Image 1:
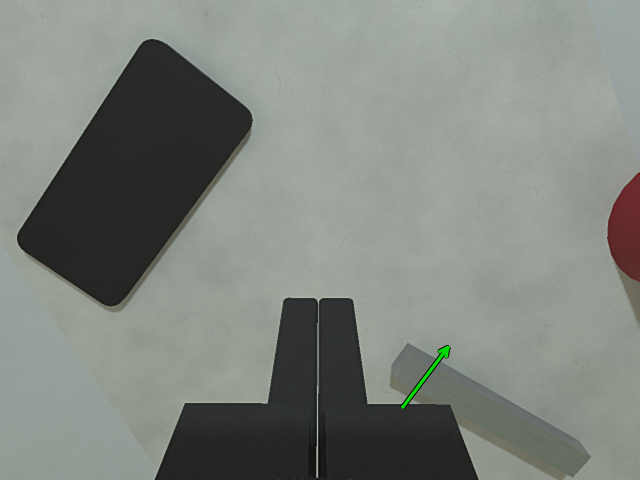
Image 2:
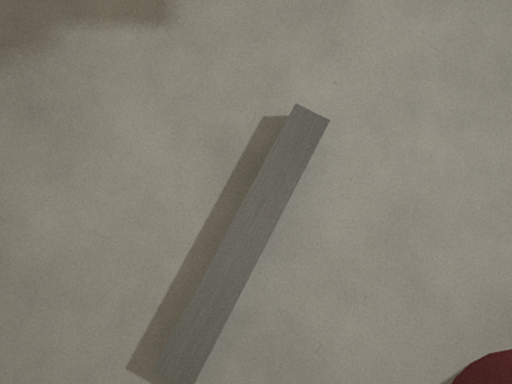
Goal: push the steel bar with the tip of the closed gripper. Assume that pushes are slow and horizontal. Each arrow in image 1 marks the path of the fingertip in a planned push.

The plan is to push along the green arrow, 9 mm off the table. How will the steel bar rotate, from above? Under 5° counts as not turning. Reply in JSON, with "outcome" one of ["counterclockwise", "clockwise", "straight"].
{"outcome": "clockwise"}
